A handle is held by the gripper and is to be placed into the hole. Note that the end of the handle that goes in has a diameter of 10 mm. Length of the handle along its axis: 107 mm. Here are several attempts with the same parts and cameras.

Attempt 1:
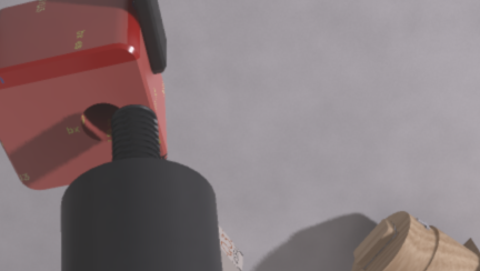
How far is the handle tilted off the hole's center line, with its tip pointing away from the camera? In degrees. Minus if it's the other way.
-9

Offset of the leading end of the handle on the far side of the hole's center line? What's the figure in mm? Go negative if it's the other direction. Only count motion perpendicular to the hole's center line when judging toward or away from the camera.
-6

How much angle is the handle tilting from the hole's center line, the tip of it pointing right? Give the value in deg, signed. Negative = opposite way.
-3

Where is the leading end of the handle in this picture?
[134, 119]

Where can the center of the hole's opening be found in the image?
[104, 122]

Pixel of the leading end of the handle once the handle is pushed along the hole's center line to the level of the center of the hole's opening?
[134, 103]

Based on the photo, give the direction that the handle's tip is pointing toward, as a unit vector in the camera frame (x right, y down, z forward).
[-0.06, -0.84, 0.55]

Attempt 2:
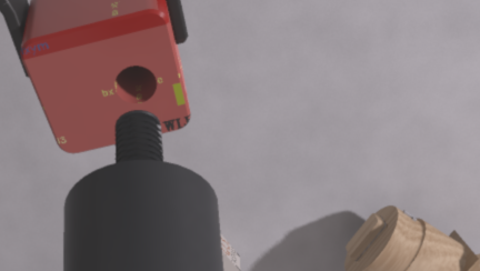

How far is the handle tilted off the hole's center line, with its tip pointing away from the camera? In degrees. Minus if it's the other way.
-11

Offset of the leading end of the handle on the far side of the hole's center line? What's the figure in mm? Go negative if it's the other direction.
-6

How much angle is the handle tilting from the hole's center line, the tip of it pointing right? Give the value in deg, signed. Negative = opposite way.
1

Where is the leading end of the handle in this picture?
[138, 125]

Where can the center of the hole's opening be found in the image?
[135, 84]

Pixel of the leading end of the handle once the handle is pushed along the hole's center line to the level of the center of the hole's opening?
[133, 62]

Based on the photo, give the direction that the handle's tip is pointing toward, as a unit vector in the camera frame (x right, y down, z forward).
[-0.05, -0.82, 0.57]

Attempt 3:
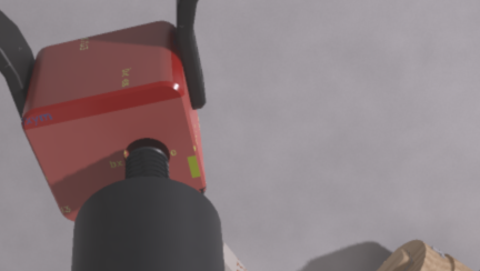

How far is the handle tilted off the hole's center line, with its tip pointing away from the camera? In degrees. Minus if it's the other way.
0

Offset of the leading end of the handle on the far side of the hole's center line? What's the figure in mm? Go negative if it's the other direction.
0

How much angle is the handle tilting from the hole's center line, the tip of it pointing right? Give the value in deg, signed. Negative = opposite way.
0

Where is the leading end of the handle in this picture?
[147, 163]

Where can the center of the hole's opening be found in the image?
[146, 156]

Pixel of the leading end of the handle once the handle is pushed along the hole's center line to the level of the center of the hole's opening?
[146, 156]

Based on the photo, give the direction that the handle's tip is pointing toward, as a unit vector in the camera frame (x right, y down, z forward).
[-0.03, -0.70, 0.71]

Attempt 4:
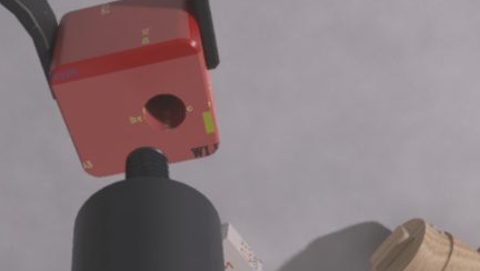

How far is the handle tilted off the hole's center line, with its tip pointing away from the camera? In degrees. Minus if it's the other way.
0

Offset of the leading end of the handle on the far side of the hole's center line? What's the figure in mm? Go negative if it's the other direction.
1

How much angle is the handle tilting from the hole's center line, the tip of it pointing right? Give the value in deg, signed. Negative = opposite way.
0

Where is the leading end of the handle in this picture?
[147, 163]

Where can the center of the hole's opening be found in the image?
[164, 112]

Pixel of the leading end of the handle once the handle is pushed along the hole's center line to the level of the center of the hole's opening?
[146, 117]

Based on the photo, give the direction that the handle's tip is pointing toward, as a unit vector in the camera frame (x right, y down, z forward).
[-0.03, -0.70, 0.71]

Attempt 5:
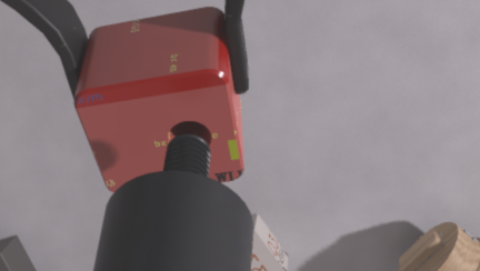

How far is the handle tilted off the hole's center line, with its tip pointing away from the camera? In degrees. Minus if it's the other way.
0

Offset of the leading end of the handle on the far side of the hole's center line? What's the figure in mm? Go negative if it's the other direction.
-7

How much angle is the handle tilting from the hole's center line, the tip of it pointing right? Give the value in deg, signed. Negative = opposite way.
4

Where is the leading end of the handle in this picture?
[188, 150]

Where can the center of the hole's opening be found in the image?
[189, 138]

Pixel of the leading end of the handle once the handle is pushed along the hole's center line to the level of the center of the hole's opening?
[189, 116]

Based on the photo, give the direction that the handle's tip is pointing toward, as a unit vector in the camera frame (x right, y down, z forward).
[0.11, -0.74, 0.66]
